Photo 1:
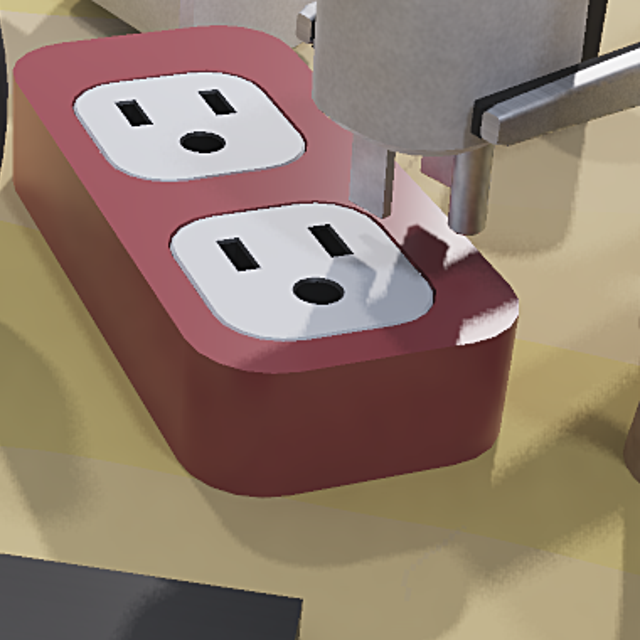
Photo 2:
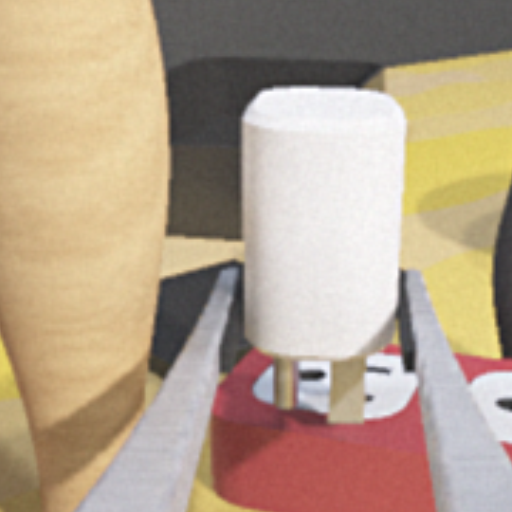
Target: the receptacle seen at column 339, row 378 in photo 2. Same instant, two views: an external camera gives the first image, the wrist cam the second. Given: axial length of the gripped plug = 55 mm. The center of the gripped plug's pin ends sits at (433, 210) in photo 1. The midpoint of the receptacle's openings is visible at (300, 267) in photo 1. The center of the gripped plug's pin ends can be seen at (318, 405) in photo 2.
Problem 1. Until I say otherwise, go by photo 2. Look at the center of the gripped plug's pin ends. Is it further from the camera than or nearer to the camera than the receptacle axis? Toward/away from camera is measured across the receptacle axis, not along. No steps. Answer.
nearer

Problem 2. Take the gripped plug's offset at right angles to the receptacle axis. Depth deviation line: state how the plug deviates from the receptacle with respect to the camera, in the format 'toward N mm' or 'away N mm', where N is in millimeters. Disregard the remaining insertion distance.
toward 18.9 mm

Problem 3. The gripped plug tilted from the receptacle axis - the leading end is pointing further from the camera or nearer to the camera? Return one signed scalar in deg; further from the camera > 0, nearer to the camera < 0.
-1

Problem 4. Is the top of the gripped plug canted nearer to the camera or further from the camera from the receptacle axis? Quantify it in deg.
1° further

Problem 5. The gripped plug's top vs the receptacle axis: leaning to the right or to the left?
right

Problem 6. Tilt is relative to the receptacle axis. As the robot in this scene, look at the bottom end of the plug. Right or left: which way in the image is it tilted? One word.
left

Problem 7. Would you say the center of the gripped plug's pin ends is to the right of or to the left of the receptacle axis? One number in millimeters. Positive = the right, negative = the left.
-4.0

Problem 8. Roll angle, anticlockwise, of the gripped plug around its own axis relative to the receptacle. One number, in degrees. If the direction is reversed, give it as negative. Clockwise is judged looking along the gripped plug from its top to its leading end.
18
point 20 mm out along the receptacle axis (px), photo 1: (312, 124)
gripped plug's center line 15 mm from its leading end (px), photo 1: (442, 104)
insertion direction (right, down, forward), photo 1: [-0.02, 0.82, 0.57]
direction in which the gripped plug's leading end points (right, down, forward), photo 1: [0.01, 0.83, 0.56]
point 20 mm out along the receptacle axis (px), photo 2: (338, 285)
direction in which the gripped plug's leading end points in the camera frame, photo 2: [-0.03, 0.94, 0.34]
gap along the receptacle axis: 3.8 mm
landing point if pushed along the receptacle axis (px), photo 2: (318, 424)
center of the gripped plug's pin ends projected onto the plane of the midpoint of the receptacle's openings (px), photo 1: (430, 236)
